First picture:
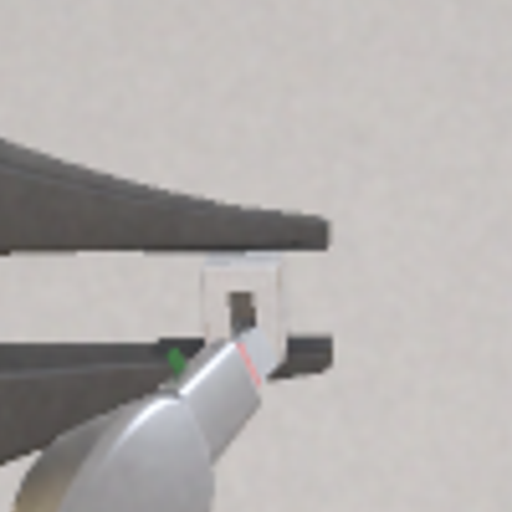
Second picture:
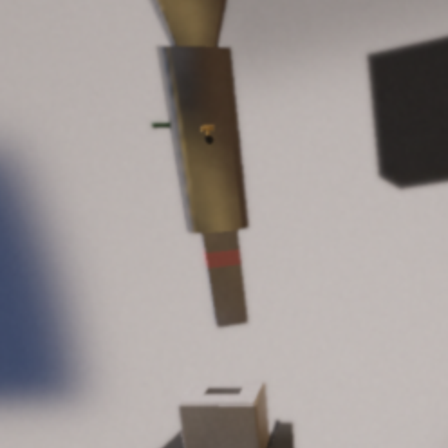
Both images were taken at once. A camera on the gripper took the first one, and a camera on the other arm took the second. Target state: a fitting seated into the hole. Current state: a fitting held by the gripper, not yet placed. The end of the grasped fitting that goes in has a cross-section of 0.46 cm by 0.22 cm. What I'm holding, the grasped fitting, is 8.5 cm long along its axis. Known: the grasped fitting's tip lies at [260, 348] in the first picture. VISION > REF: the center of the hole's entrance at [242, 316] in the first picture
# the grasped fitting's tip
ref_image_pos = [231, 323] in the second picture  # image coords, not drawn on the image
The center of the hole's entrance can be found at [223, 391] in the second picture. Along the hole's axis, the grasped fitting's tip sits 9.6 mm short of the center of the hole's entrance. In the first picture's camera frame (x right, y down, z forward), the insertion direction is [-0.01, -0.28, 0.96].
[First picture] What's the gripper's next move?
Tilt the fitting's tail end 8.9 degrees right, pivoting on its leading end. Turn it 23.5 degrees clockwise, as seen from its tail end. Move the fitting 2.4 mm left and 1.5 mm toward the top of the picture. Then push it straight in.
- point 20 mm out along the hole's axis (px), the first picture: [230, 354]
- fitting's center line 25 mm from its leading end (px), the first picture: [203, 408]
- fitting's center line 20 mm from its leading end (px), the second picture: [211, 174]
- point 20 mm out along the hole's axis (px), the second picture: [207, 251]
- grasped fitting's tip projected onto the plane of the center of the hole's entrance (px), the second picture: [237, 385]
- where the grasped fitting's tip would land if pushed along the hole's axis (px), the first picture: [264, 329]

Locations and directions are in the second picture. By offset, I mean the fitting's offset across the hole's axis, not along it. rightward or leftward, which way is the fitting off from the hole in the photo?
rightward

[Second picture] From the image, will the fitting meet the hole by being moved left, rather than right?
Yes
